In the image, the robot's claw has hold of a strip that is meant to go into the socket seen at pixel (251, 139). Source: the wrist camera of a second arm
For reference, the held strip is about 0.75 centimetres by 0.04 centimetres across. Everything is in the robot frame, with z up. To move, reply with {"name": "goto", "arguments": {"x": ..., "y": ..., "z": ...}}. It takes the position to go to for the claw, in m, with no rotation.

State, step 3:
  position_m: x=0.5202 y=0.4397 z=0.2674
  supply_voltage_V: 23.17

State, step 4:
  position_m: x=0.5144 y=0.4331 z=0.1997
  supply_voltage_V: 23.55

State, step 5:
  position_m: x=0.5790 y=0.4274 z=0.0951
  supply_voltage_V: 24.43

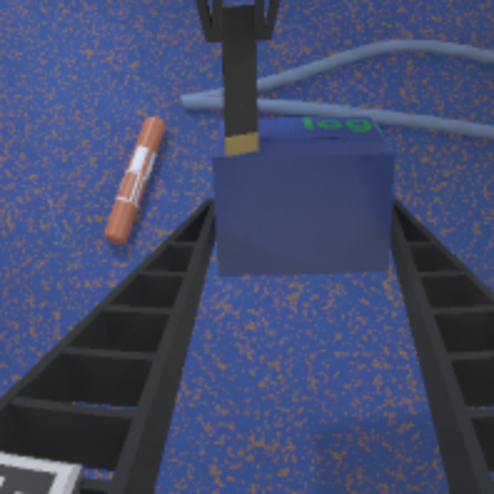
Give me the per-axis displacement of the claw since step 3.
x=0.0588 y=-0.0123 z=-0.1723

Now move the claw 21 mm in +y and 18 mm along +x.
{"name": "goto", "arguments": {"x": 0.5970, "y": 0.4484, "z": 0.0951}}
